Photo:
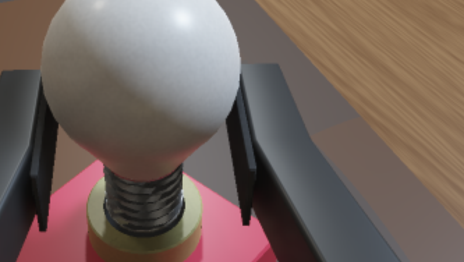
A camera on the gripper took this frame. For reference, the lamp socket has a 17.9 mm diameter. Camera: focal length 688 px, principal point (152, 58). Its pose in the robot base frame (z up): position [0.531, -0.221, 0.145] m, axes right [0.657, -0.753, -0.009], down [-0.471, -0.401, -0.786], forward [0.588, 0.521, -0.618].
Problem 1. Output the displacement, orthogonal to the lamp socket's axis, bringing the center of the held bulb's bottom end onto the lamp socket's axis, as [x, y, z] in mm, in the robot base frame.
[0.0, 0.0, 0.0]

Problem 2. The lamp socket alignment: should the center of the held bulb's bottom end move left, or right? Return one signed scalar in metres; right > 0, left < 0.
0.0000

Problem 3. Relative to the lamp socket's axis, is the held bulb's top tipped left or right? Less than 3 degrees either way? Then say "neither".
neither

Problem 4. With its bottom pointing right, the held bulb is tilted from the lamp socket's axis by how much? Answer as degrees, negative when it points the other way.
0.0

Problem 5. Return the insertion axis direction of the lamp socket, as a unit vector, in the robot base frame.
[0.00, 0.00, -1.00]

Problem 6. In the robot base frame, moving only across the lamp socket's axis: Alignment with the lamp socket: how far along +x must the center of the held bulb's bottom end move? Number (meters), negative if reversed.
0.0000

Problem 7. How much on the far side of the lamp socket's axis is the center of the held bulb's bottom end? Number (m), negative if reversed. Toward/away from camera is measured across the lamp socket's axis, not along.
0.0000

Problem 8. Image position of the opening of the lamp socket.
(144, 204)

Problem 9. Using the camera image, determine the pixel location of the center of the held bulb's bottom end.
(144, 203)

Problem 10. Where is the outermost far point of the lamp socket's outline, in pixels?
(143, 173)

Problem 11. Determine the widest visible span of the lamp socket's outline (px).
82

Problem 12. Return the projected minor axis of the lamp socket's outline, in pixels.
64

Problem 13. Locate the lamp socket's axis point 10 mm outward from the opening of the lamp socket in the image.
(143, 172)

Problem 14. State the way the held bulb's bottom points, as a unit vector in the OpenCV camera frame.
[0.01, 0.79, 0.62]

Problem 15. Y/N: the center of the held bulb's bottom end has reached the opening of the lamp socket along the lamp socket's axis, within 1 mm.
Yes

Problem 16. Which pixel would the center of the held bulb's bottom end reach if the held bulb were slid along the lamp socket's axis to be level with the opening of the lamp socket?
(144, 204)

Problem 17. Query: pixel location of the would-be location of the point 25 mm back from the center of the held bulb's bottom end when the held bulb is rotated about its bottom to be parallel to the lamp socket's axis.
(142, 119)
